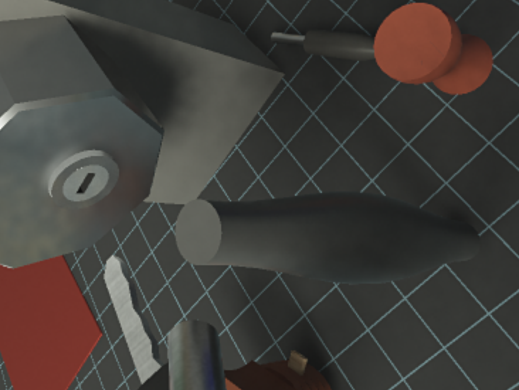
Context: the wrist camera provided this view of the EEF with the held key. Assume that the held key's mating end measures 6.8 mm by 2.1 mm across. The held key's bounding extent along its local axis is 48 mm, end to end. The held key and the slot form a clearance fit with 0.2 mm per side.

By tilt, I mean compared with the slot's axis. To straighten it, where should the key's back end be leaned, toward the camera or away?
It should be leaned away from the camera.

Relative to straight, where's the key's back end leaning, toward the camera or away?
It's leaning toward the camera.

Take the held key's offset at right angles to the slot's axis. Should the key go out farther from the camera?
Yes

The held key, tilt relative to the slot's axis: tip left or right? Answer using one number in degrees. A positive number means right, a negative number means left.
5.5
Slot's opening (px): (85, 183)
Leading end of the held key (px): (112, 259)
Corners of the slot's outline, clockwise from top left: (88, 172), (96, 173), (83, 193), (75, 193)
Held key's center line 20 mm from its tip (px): (141, 333)
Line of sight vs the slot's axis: 50.8°
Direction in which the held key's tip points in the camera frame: [-0.33, -0.60, 0.73]
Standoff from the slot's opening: 25 mm
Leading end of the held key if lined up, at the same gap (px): (125, 256)
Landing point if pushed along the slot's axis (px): (73, 184)
